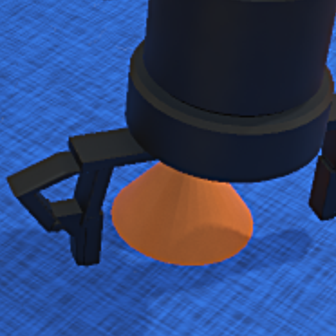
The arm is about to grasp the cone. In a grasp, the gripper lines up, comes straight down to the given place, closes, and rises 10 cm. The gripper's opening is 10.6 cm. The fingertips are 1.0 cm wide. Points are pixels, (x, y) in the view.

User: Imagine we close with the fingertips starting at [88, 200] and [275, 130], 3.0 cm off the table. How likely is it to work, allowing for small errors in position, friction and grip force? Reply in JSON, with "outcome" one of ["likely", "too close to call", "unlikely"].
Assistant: {"outcome": "too close to call"}
